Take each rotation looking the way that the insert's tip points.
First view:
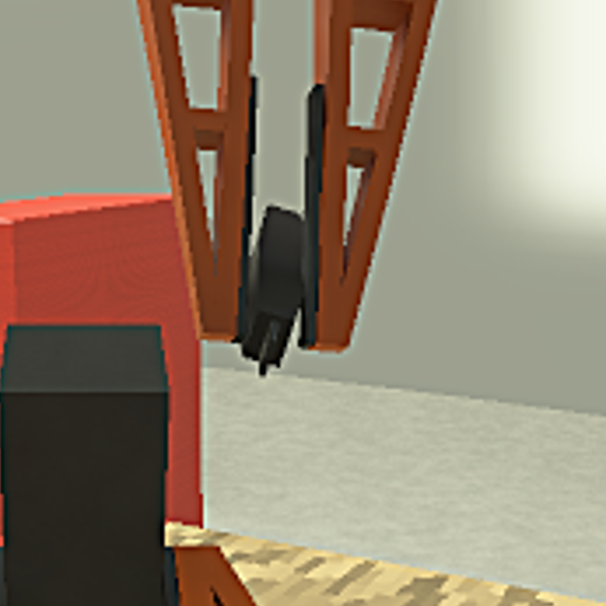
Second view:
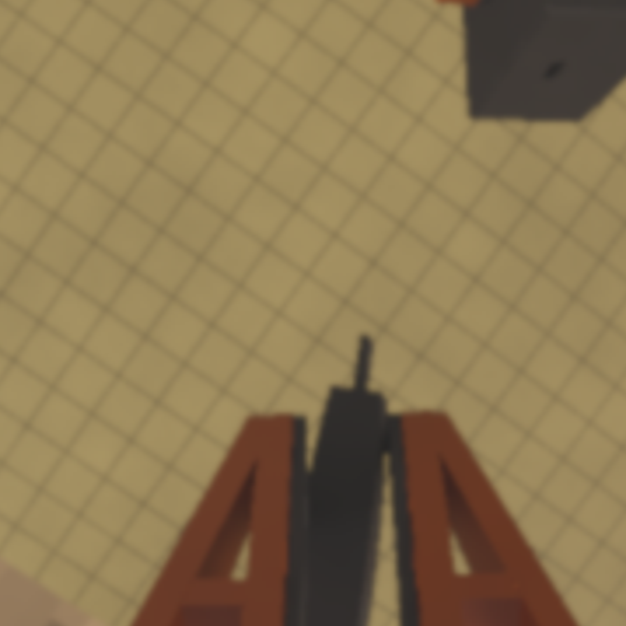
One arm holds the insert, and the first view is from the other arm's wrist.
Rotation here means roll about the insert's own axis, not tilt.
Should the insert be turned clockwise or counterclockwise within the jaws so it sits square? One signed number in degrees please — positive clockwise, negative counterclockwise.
+7.1
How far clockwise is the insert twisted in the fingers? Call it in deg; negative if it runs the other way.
-7.1
